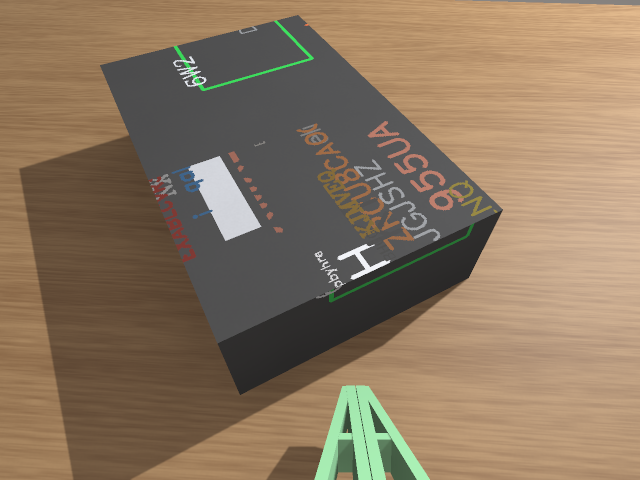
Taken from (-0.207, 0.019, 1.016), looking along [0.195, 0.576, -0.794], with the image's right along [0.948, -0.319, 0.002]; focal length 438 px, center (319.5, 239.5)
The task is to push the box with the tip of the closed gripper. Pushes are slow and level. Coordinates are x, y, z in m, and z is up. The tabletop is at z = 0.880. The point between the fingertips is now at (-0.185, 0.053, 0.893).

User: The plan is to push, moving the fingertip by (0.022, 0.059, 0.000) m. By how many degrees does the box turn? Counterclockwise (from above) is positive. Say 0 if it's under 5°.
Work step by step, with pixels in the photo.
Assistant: The push goes from (355, 398) to (353, 223).
In the photo, it goes mostly up.
The center of mass is at (275, 166). Projected to the push's height, it's at (276, 176).
The push's line passes right of the center of mass.
Pushing up, right of the center of mass, turns it counterclockwise.
Answer: 13

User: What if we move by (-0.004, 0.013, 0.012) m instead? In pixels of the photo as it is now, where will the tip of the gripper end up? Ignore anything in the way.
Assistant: (328, 344)

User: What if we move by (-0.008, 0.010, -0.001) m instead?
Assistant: (315, 375)
